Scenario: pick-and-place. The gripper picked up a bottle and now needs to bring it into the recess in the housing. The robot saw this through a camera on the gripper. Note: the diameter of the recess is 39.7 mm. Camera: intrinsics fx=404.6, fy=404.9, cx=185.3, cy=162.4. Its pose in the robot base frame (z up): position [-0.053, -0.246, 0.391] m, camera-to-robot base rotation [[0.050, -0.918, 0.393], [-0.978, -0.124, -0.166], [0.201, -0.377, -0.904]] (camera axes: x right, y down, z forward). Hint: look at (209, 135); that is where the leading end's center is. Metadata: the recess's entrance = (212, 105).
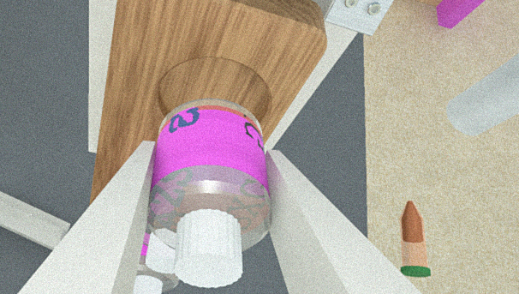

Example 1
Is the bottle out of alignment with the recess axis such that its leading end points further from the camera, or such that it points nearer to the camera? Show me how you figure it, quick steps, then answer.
If it were straight, the bottle would be seen about 48° from end-on
It's seen about 42° from end-on
Its tail end leans 48 - 42 = 6° nearer to the camera, so its leading end points further from the camera
Answer: further
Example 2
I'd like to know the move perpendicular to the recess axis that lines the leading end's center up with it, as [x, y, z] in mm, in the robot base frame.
[-1.7, -0.9, -6.3]
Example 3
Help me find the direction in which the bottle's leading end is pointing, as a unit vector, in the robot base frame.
[0.94, -0.08, -0.34]
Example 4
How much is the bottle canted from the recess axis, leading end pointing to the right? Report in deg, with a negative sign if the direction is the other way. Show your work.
Leading end at (209, 135)
30 mm back along its center line: (208, 213)
If it were straight, that would be at (201, 218)
The difference has a component of 6.8 px to the right
At about 3.8 px/mm, that's 6.8 / 3.8 = 1.8 mm
Its tail end leans asin(1.8 / 30) = 3° that way, so its leading end points to the left
Answer: -3
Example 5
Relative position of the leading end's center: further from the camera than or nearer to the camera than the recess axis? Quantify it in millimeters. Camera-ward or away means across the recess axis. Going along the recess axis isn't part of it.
6.5 mm nearer
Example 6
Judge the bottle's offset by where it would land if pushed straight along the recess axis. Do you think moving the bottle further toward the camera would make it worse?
Yes
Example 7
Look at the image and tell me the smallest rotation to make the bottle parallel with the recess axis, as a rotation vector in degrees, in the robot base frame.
[-1, -6, -2]
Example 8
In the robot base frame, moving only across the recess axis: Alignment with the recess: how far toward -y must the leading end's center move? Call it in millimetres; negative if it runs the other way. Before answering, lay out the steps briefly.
Move to the right ≈ -0.3 mm, along [-0.07, -0.98, 0.21]
Move further from the camera ≈ 6.5 mm, along [-0.26, -0.18, -0.95]
y: -0.3 × -0.98 + 6.5 × -0.18 = -0.9 mm
Answer: +0.9
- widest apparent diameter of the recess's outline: 112 px
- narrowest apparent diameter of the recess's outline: 82 px
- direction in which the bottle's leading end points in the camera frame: [0.05, -0.72, 0.69]
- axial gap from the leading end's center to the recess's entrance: 20.4 mm
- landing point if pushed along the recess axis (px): (214, 91)
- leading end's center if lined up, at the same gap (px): (207, 149)
